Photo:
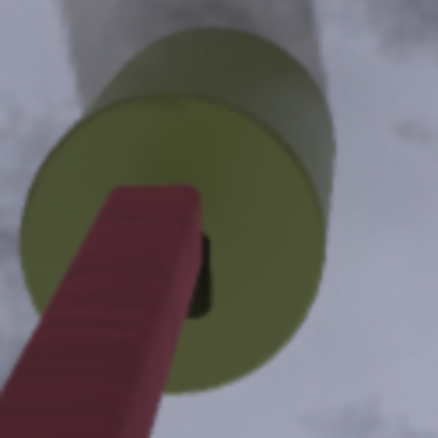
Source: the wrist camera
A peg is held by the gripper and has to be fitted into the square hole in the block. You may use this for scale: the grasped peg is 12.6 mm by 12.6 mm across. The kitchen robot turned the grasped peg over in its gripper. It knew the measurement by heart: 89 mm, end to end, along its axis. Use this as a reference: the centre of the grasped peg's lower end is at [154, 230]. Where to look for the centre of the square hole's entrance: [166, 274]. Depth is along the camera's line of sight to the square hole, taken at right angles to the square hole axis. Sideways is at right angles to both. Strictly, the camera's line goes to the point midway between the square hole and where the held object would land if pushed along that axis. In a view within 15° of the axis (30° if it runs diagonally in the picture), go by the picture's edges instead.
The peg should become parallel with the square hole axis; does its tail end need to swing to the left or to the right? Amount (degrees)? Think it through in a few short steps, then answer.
Leading end at [154, 230]
30 mm back along its center line: [110, 338]
If it were straight, that would be at [104, 335]
The difference has a component of 7.0 px to the right
At about 9.0 px/mm, that's 7.0 / 9.0 = 0.8 mm
Its tail end leans asin(0.8 / 30) = 2° that way, so its leading end points to the left
Answer: left, 2 degrees

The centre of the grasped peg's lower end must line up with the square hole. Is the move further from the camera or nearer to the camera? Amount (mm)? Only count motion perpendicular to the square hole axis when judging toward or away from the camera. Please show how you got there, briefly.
Leading end at [154, 230], square hole at [166, 274]
Gap along the axis ≈ 9.9 mm
Pushed straight in, it lands at [167, 204]
Its miss has a component of 64.2 px nearer to the camera
Scale that way ≈ 6.86 px/mm
Offset = 64.2 / 6.86 = 9.4 mm
Answer: further, 9.4 mm
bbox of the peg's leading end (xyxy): [107, 184, 201, 276]
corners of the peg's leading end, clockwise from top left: [107, 185], [200, 184], [201, 276], [108, 276]
